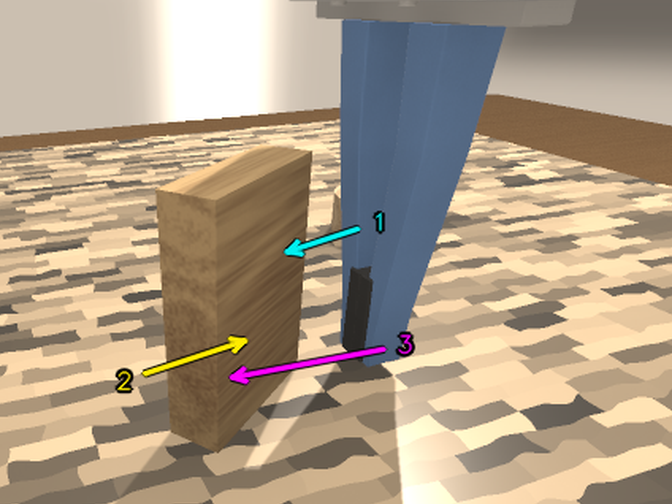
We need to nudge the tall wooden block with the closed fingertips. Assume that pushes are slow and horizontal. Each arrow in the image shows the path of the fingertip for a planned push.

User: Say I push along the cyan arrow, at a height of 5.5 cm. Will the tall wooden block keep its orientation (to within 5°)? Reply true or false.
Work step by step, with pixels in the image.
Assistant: The push goes from (357, 228) to (287, 251).
In the image, it goes mostly left.
The center of mass is at (240, 294). Projected to the push's height, it's at (240, 267).
The push's line passes through the center of mass.
Pushing left, through the center of mass, slides it with almost no turn.
Answer: true
